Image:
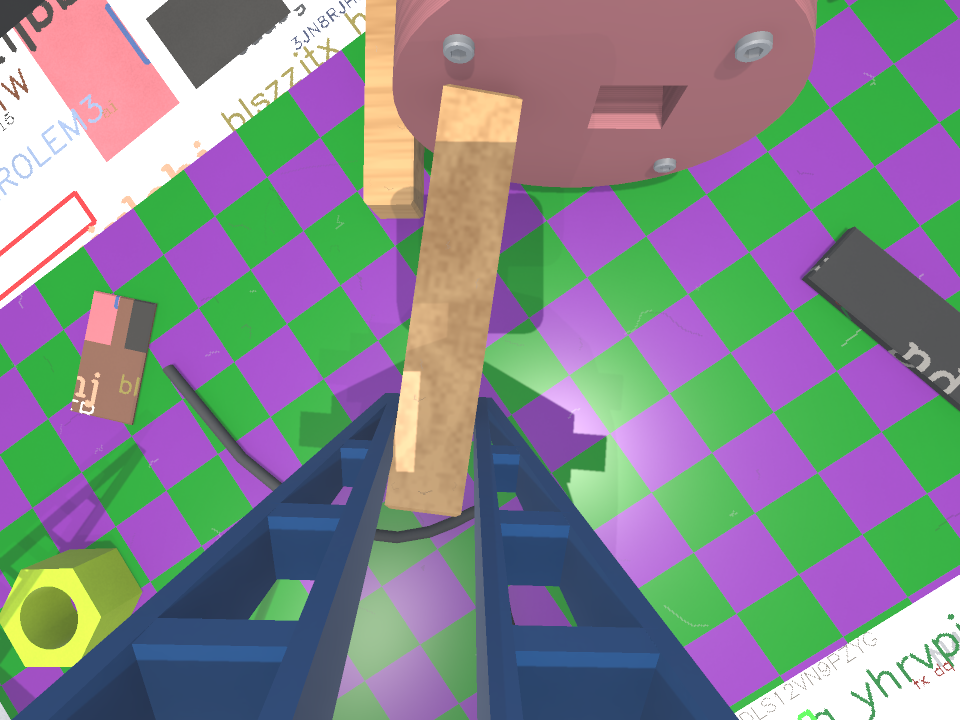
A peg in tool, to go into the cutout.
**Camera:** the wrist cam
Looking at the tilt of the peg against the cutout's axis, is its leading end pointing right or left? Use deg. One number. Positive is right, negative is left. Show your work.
Leading end at [481, 106]
50 mm back along its center line: [448, 335]
If it were straight, that would be at [471, 337]
The difference has a component of 24.0 px left
At about 4.49 px/mm, that's 24.0 / 4.49 = 5.3 mm
Its rear end leans asin(5.3 / 50) = 6° that way, so its leading end points right
=> 6
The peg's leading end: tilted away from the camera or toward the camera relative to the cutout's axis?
Toward
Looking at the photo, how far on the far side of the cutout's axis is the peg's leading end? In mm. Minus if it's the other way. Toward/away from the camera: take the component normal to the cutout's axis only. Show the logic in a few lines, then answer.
Leading end at [481, 106], cutout at [633, 108]
Gap along the axis ≈ 1.2 mm
Pushed straight in, it lands at [482, 101]
Its miss has a component of 12.6 px toward the camera
Scale that way ≈ 2.57 px/mm
Offset = 12.6 / 2.57 = 4.9 mm
=> -4.9
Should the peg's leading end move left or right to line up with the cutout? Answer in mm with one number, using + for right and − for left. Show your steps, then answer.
Leading end at [481, 106], cutout at [633, 108]
Gap along the axis ≈ 1.2 mm
Pushed straight in, it lands at [482, 101]
Its miss has a component of 151.7 px left
Scale that way ≈ 4.67 px/mm
Offset = 151.7 / 4.67 = 32.5 mm
=> 32.5
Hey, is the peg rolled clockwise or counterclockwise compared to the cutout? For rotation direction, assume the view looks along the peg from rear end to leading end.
Clockwise
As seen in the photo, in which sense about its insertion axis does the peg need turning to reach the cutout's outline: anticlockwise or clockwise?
anticlockwise
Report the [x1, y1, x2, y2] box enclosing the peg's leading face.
[449, 84, 517, 126]
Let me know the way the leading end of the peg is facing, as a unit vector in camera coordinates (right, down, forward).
[0.15, -0.99, -0.05]
